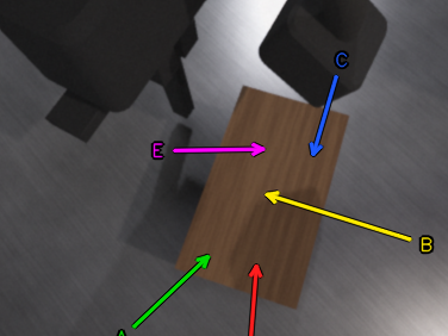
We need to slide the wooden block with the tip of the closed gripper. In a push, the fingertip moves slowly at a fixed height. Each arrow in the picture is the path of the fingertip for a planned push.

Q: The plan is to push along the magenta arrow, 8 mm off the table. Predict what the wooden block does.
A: It slides, and turns clockwise by about 25° (seen from above).
